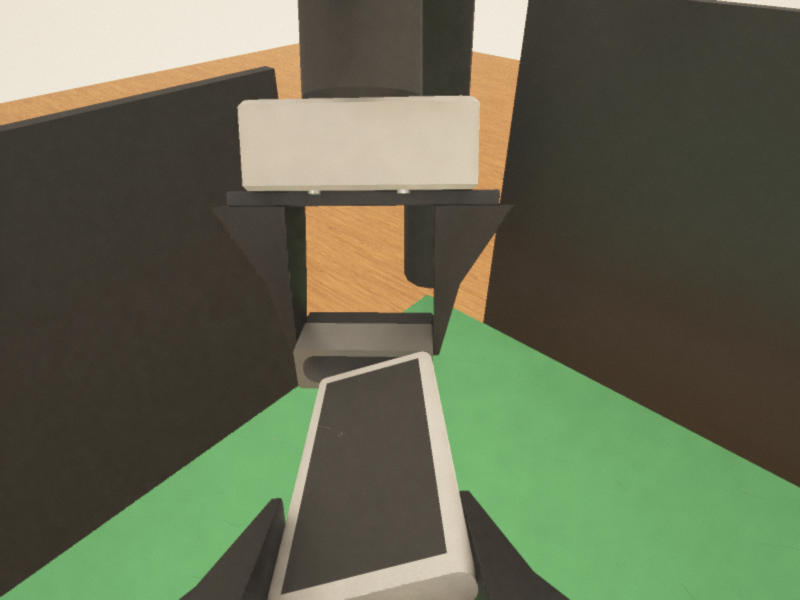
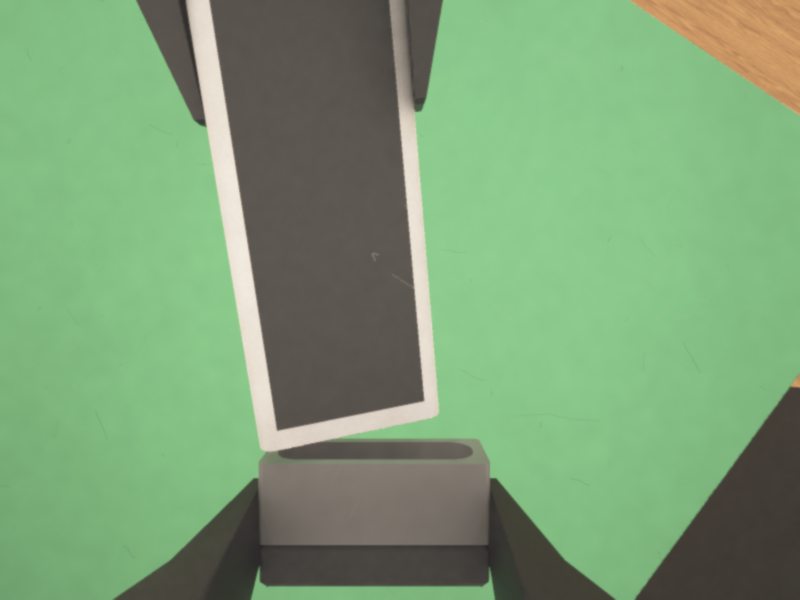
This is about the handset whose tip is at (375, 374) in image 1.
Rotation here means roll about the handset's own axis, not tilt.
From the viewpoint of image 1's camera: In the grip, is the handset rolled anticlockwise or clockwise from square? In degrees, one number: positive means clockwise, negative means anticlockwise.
-15

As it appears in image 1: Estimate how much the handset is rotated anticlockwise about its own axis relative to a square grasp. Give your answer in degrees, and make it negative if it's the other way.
15

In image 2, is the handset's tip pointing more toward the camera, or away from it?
away
